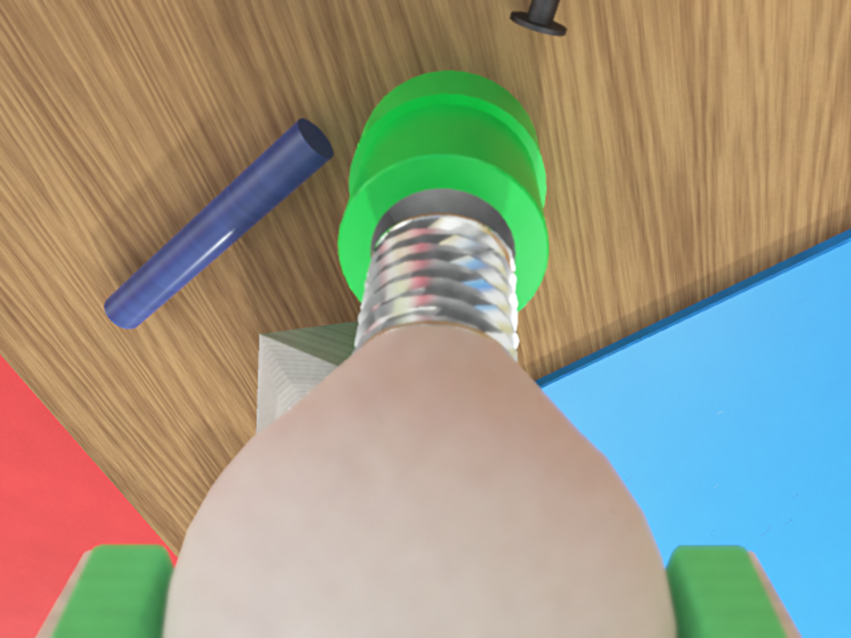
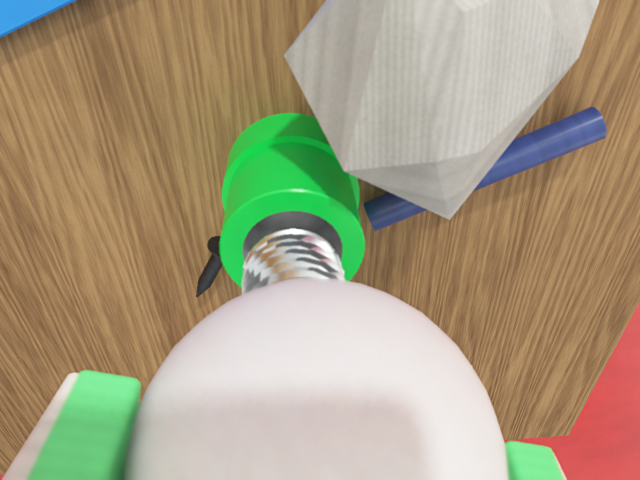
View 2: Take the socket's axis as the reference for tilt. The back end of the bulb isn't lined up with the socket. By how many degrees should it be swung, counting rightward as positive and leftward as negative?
-3°
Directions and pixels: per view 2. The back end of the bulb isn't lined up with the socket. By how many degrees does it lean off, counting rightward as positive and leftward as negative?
+3°
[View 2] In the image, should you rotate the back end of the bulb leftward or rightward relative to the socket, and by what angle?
Leftward, 3°
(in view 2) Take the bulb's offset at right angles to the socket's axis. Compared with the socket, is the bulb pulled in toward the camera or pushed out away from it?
Pushed out
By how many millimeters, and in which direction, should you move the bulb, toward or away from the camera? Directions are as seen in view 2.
1.3 mm toward the camera
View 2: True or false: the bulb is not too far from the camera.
False
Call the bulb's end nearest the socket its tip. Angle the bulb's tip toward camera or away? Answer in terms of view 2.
toward
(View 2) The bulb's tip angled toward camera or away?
away
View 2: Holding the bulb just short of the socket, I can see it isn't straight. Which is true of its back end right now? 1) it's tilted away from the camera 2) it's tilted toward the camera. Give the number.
2
